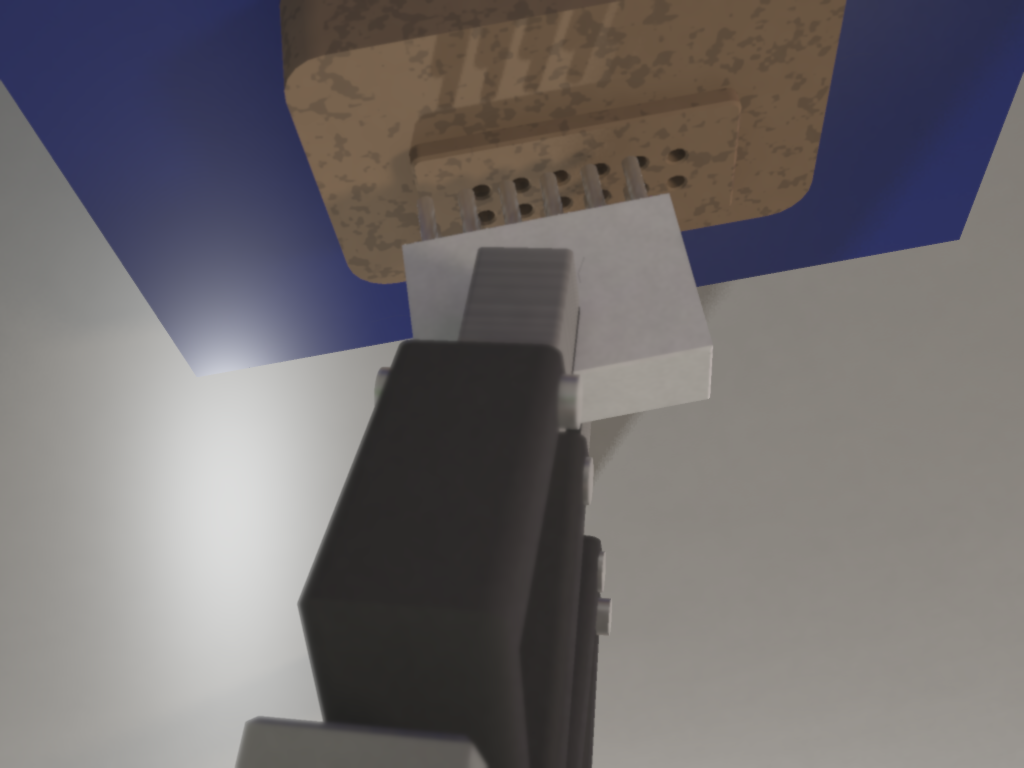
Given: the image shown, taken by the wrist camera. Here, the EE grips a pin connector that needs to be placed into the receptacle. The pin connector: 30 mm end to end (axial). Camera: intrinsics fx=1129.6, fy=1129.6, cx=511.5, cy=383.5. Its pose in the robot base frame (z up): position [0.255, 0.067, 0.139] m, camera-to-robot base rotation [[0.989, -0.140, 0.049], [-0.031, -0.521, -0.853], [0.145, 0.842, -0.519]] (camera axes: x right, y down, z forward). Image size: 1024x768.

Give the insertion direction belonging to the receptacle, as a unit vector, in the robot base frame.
[0.00, 0.00, -1.00]
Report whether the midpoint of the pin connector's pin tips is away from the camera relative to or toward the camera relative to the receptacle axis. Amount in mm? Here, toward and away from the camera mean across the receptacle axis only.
toward, 6 mm
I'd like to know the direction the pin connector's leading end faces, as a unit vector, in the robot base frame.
[0.00, 0.00, -1.00]
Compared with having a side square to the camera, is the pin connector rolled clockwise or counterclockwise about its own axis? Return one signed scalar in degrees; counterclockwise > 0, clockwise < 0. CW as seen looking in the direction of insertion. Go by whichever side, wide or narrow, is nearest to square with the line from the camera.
-1
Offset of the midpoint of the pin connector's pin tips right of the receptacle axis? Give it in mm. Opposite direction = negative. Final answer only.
-6
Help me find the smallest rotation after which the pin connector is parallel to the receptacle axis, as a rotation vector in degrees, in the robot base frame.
[0, 0, 0]
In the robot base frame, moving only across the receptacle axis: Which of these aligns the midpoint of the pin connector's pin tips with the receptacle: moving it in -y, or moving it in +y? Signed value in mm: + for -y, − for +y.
5
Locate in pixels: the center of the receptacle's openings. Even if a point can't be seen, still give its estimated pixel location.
(580, 187)
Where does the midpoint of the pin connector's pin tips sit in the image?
(529, 195)
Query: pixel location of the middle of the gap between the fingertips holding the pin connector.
(540, 336)
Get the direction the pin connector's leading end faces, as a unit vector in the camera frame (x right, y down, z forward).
[-0.15, -0.84, 0.52]
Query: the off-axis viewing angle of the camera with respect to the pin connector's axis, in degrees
50°
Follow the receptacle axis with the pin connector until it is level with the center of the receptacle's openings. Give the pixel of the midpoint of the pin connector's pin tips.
(524, 170)
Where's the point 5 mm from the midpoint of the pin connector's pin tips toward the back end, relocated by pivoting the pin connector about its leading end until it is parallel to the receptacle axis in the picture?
(535, 226)
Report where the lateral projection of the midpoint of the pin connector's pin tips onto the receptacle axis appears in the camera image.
(585, 212)
